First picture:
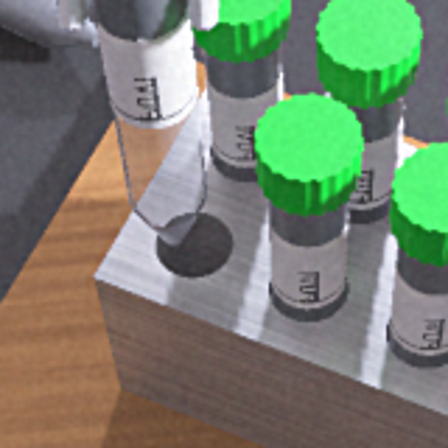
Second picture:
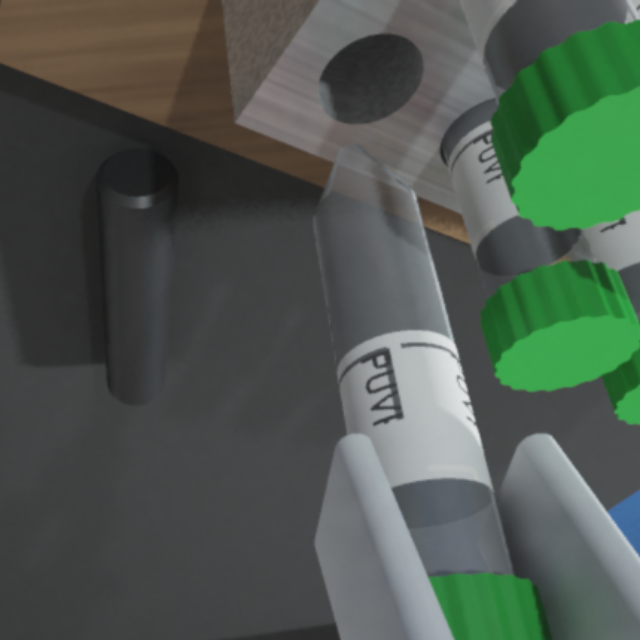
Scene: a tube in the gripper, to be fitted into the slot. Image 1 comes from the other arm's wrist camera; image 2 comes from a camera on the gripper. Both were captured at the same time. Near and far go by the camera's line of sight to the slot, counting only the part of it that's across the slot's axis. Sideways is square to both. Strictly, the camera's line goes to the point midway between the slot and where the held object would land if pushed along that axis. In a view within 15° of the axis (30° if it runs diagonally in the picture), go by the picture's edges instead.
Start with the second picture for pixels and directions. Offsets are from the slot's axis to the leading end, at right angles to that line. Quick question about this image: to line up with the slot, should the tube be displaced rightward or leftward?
It should be displaced rightward.
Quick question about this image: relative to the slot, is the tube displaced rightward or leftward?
It's displaced leftward.
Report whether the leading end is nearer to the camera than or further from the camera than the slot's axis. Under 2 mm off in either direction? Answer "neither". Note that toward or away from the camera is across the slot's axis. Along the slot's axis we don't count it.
Further
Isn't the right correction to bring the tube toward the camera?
Yes
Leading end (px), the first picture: (174, 237)
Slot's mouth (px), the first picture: (194, 244)
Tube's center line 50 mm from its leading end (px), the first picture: (149, 64)
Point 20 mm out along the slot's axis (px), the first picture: (186, 185)
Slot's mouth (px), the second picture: (369, 81)
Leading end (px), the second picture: (350, 152)
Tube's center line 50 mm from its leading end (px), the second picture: (405, 410)
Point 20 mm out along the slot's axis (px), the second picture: (390, 165)
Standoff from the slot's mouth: 10.6 mm
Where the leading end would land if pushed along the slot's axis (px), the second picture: (341, 110)
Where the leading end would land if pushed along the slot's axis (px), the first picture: (178, 266)
